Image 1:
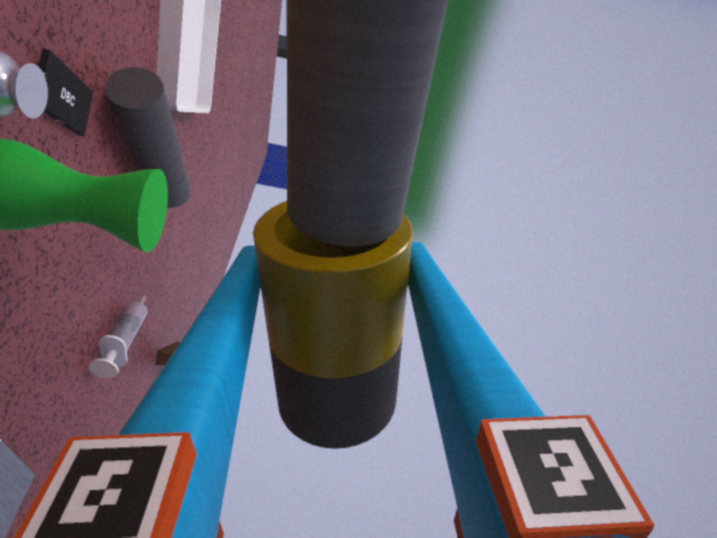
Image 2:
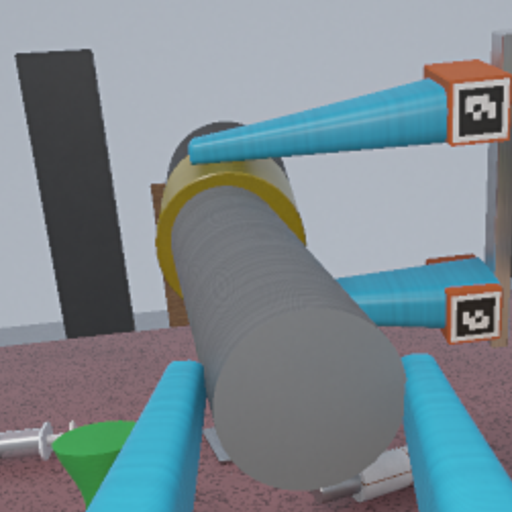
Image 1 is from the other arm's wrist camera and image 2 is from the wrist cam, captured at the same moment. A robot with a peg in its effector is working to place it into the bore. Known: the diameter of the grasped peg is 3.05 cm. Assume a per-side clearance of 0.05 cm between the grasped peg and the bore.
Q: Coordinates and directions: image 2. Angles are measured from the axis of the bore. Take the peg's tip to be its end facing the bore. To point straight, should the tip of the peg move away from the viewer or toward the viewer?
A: toward
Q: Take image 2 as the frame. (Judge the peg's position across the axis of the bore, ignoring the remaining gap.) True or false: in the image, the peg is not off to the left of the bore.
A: False
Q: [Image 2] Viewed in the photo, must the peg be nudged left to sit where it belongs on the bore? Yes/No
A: No
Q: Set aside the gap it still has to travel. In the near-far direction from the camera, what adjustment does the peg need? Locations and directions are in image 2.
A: Move it farther from the camera.
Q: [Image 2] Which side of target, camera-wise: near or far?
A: Near.
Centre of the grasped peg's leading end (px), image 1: (345, 210)
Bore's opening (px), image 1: (333, 225)
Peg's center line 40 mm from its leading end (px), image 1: (361, 46)
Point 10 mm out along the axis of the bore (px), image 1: (332, 191)
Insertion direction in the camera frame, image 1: [-0.01, 0.82, 0.57]
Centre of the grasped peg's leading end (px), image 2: (227, 242)
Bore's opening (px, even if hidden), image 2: (231, 248)
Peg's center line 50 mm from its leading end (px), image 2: (254, 294)
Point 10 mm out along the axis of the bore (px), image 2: (232, 260)
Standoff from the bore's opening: 4.0 mm
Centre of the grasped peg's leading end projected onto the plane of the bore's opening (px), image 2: (226, 237)
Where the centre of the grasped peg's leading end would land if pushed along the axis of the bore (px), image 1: (345, 223)
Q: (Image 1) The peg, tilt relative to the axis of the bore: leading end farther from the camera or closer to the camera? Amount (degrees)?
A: Farther, 7 degrees
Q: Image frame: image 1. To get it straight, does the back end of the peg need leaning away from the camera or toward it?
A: Away from the camera
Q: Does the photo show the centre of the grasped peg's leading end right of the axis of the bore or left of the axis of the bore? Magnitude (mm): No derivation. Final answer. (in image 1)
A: Right, 3.2 mm
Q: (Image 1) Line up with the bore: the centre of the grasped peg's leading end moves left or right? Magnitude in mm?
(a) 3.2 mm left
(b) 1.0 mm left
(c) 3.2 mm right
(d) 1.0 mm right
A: a
